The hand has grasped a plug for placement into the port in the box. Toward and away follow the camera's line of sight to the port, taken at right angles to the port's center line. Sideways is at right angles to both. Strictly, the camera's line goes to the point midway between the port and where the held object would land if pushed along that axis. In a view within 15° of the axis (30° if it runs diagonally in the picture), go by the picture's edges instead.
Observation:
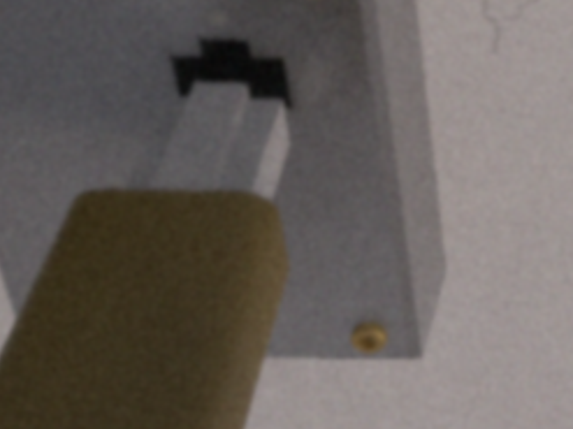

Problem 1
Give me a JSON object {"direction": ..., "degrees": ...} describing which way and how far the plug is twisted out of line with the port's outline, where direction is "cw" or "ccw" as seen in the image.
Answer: {"direction": "cw", "degrees": 4}

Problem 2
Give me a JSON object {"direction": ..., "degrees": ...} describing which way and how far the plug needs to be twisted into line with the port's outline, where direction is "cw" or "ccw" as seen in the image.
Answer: {"direction": "ccw", "degrees": 4}

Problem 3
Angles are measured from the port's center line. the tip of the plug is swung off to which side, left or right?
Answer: left

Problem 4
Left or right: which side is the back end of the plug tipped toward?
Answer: Right

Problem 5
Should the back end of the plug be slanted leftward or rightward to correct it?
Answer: It should be slanted leftward.

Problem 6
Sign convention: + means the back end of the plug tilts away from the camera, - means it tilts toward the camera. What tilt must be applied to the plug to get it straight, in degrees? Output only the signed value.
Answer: -6

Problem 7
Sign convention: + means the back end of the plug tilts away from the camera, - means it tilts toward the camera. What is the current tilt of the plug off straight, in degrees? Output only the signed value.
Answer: +6

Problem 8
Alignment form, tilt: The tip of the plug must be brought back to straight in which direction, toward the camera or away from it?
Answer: The tip must be brought back 6° away from the camera.

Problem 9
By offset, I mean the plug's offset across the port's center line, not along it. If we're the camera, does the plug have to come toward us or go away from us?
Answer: toward us

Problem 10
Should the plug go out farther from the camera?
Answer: No

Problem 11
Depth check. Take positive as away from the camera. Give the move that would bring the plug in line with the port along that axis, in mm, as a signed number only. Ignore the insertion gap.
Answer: -2.1

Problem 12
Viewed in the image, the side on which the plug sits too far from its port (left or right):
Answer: Right

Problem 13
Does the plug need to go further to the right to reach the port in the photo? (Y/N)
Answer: N
